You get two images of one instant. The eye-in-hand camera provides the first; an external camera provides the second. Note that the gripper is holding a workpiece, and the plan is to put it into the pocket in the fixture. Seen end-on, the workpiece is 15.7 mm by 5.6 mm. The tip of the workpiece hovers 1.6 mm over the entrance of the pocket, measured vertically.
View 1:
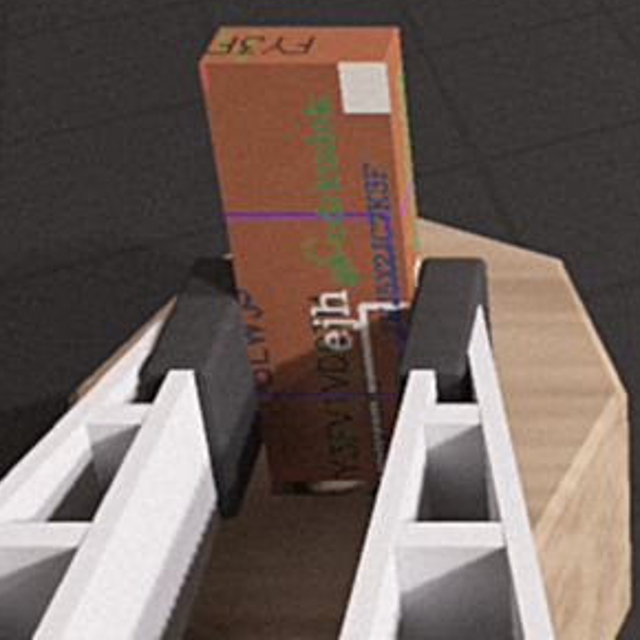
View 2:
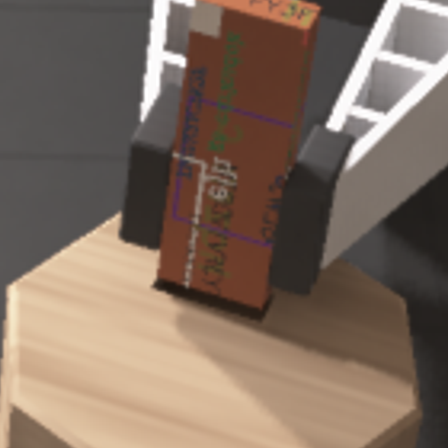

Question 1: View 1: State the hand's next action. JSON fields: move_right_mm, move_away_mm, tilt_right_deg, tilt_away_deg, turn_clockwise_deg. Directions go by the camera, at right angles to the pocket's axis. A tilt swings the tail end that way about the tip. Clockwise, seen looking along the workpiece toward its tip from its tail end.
{"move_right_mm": 0.1, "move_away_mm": 0.4, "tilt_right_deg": 0, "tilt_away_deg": 0, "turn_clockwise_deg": 0}
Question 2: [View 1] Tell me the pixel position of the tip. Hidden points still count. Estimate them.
(356, 459)
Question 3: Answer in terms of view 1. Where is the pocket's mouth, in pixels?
(358, 467)
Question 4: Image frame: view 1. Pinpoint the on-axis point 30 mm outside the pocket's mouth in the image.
(327, 232)
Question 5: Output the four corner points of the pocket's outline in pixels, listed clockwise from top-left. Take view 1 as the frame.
(285, 442), (444, 442), (434, 494), (268, 494)
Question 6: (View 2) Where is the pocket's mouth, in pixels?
(213, 291)
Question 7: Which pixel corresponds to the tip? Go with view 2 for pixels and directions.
(215, 281)
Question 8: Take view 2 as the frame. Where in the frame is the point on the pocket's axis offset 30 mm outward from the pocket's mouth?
(237, 127)
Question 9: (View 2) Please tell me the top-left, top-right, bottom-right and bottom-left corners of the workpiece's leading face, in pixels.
(169, 253), (274, 285), (261, 309), (156, 277)
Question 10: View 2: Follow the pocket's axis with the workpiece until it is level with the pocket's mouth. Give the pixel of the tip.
(214, 289)
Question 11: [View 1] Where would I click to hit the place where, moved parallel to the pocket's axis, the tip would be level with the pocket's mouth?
(357, 471)
